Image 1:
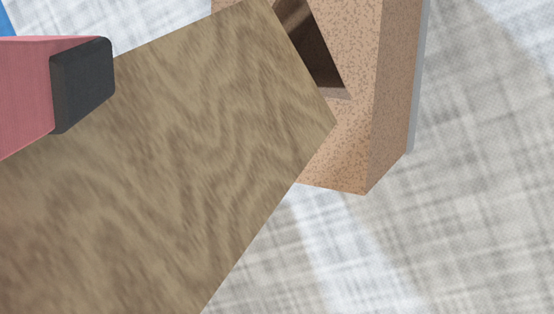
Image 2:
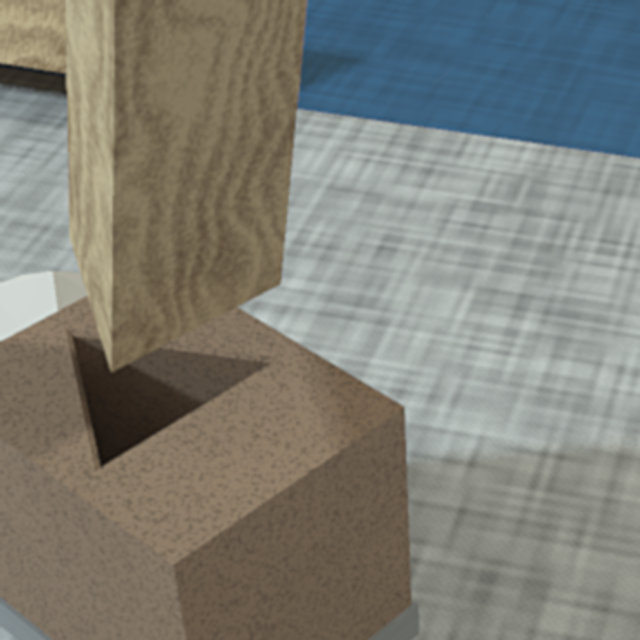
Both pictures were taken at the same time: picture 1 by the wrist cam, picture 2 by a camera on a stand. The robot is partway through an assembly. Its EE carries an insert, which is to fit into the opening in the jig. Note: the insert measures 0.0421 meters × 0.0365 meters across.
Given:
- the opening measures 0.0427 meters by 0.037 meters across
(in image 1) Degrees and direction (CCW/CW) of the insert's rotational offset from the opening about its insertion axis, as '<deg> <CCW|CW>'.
3 CCW
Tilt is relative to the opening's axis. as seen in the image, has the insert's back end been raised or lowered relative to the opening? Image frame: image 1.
it's been lowered.
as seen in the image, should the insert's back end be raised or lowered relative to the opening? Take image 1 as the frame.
it should be raised.
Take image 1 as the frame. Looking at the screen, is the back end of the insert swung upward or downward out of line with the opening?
downward
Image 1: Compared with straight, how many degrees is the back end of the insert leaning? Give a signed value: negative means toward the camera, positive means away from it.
-3°
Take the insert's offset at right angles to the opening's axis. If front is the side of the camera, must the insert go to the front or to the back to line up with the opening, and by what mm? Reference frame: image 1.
To the back, 0.6 mm.
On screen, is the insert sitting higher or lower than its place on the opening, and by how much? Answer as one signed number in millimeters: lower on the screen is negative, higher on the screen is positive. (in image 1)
-4.2 mm
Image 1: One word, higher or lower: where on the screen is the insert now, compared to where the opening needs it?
lower
